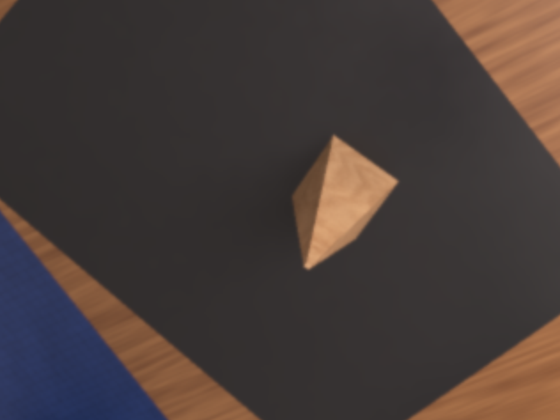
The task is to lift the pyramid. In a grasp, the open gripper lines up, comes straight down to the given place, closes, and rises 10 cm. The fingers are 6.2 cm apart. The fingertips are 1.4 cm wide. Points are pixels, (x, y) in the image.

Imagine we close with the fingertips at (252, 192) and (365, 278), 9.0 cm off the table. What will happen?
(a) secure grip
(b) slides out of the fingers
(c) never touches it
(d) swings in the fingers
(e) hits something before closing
a
